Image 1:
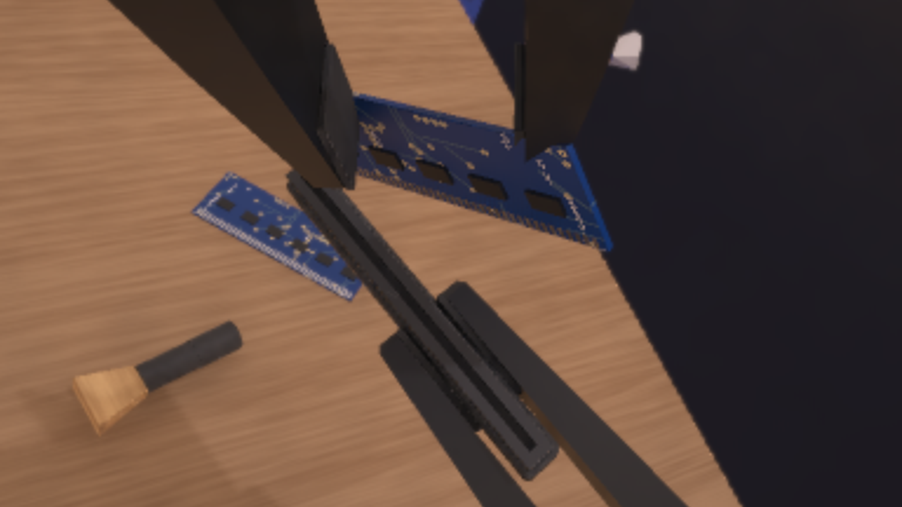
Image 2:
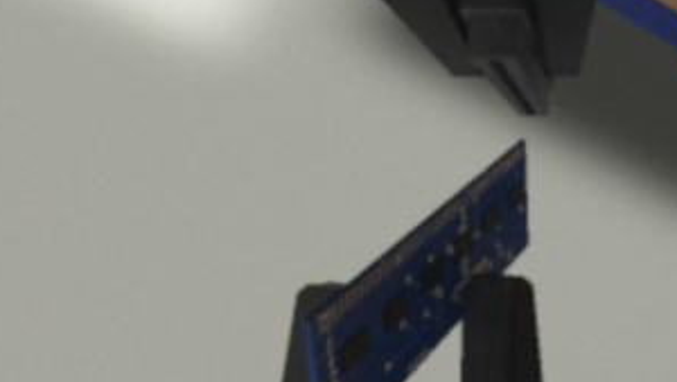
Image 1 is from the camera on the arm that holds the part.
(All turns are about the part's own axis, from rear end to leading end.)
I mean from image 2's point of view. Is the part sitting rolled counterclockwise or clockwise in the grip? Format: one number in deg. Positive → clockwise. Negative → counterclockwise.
-31
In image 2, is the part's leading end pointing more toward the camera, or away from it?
Toward
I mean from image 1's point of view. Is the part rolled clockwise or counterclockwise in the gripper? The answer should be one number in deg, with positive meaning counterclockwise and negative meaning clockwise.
-31
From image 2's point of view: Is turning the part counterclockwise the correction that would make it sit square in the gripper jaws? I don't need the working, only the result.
No
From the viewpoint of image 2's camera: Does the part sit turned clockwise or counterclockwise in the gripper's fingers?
Counterclockwise
